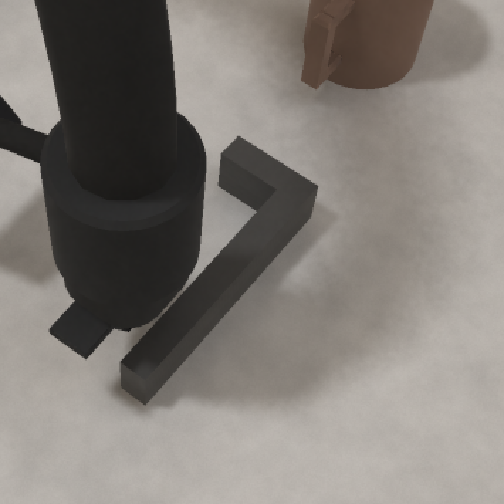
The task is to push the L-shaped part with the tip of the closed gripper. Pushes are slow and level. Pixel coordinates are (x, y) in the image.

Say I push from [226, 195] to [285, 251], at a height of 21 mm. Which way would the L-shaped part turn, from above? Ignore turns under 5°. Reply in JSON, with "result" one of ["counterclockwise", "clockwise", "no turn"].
{"result": "clockwise"}
